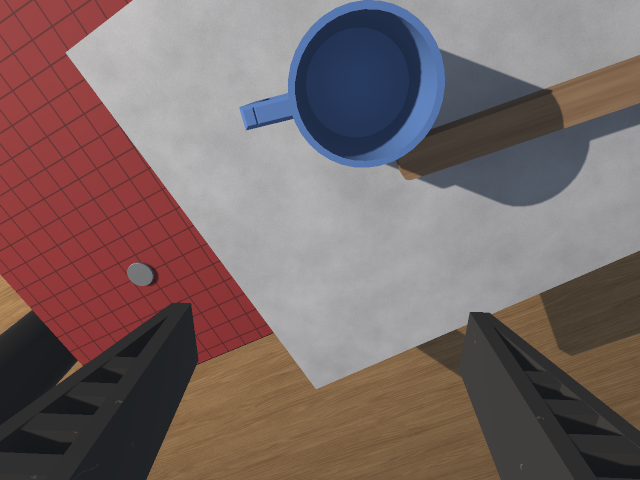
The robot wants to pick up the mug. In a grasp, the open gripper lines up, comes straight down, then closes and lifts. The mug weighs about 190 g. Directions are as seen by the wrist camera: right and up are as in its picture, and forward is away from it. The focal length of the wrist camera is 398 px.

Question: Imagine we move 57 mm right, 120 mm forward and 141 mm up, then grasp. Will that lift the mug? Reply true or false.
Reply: false

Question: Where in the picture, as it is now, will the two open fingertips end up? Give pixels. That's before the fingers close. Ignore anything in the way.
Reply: (364, 31) and (488, 32)

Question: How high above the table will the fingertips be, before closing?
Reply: 32 mm
